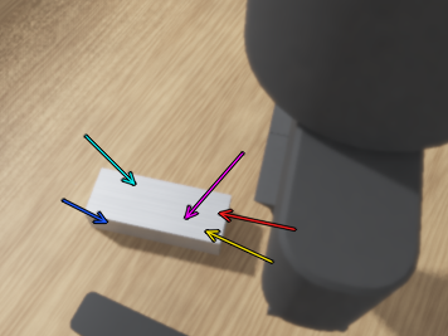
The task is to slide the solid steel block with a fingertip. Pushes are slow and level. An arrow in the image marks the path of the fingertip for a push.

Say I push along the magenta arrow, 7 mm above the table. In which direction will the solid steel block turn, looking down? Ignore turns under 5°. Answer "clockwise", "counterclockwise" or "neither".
clockwise
